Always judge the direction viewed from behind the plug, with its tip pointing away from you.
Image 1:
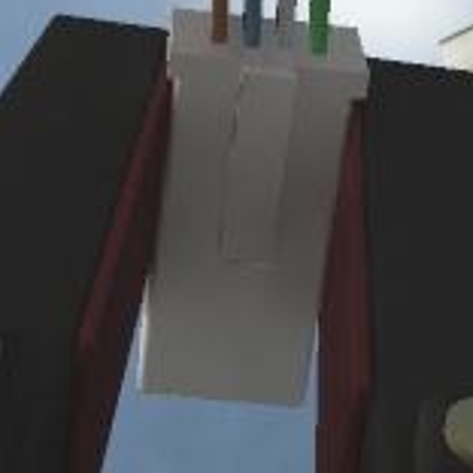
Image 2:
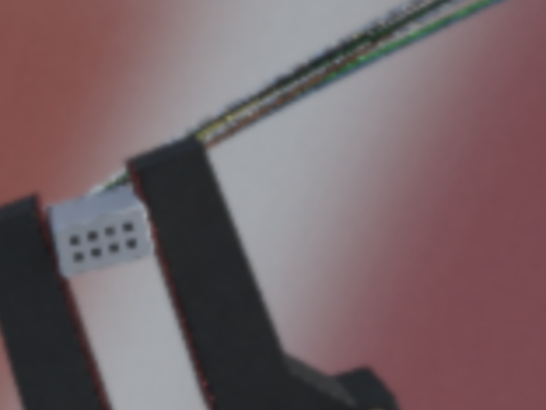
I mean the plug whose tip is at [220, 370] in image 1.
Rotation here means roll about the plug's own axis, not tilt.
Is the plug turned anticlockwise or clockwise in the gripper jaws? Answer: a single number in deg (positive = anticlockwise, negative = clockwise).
6
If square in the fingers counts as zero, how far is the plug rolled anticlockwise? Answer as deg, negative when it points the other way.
6
